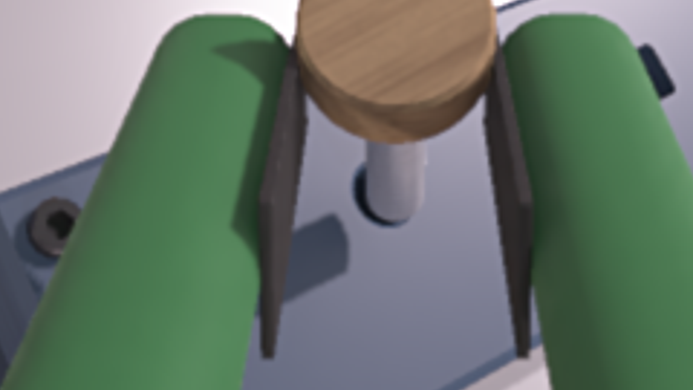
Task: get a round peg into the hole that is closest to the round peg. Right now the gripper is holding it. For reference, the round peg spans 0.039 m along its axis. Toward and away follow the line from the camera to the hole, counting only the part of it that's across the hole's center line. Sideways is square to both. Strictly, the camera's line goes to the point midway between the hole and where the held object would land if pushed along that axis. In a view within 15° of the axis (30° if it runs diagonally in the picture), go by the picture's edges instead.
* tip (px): (395, 193)
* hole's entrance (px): (383, 193)
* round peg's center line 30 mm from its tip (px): (395, 64)
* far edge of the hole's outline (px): (404, 178)
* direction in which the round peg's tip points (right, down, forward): [0.00, 0.55, 0.84]
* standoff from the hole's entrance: 5.2 mm
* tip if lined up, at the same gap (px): (407, 176)
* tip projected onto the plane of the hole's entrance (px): (371, 210)
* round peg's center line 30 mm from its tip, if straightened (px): (557, 81)
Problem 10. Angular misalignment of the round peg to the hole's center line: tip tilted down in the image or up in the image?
down
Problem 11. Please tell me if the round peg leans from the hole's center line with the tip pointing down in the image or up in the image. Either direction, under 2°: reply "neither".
down
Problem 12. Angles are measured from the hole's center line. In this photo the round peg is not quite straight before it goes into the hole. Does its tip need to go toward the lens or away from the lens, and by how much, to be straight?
Toward the lens, 23°
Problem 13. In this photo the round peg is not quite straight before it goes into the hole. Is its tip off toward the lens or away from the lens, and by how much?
Away from the lens, 23°
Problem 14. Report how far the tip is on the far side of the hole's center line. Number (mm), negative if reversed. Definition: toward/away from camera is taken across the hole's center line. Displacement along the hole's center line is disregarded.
-2.4
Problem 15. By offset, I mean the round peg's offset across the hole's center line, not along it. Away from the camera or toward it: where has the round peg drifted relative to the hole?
Toward it
